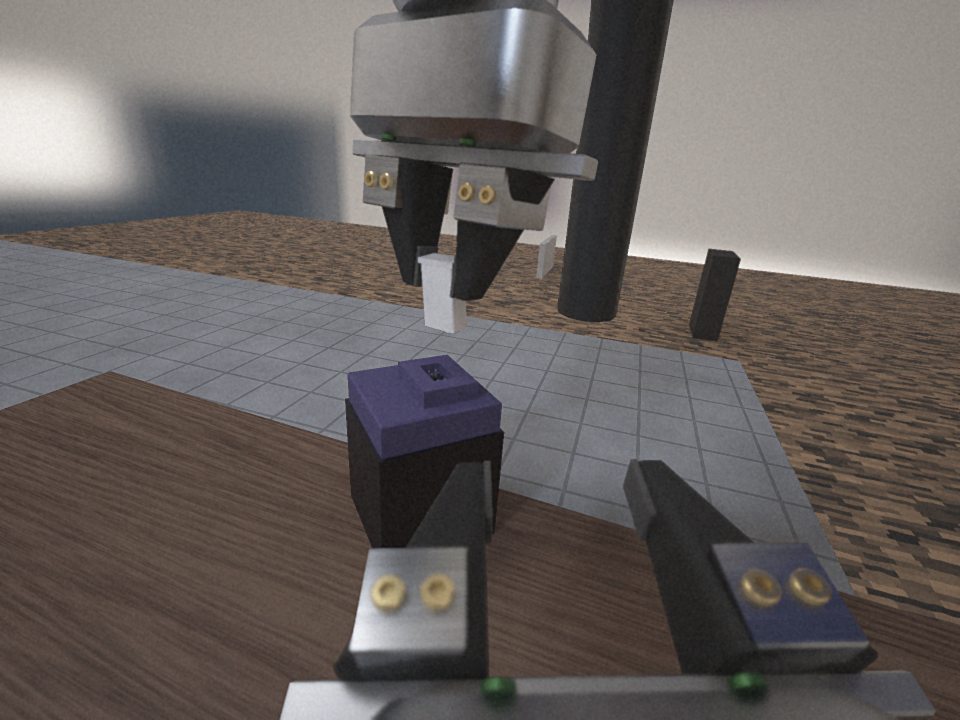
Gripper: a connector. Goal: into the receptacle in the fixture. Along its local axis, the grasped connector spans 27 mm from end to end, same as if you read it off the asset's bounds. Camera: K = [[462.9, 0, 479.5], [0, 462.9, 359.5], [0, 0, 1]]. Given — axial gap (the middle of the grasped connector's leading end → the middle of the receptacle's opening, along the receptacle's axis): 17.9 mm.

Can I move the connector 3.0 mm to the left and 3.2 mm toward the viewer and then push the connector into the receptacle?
Not yet. Tilt the connector's top 4 deg to the right, pivoting on its tip. Twist it 25 deg clockwise, as seen from its top. Then make that move, and guide it straight in.

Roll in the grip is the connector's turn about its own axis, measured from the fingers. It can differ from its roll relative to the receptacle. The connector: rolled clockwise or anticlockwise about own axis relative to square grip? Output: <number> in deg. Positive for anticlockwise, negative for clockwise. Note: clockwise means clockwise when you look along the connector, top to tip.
0

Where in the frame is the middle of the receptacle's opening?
x=436, y=371

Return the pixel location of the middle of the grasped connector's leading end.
x=445, y=327

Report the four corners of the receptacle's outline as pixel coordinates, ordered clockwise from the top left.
x=419, y=365, x=439, y=362, x=455, y=377, x=434, y=381

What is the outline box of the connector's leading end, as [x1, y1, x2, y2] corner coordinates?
[424, 320, 467, 334]

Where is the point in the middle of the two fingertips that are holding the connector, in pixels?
x=441, y=291

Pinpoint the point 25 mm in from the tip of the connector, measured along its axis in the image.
x=443, y=263

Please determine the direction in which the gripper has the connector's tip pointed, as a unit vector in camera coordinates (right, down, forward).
[0.01, 0.91, 0.42]

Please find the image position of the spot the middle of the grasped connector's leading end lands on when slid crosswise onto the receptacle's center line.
x=437, y=329

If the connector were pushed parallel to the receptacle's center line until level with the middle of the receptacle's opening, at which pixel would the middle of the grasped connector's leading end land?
x=444, y=368

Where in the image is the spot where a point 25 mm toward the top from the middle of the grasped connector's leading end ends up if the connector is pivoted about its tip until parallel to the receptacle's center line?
x=447, y=263

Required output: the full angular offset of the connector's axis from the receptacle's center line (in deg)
4 deg
